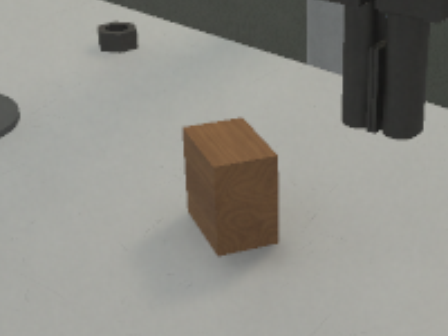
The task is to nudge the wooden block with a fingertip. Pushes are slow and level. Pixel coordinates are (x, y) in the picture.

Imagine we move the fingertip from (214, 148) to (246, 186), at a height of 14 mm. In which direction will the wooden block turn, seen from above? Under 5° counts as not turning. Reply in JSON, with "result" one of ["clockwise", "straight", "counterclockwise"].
{"result": "clockwise"}
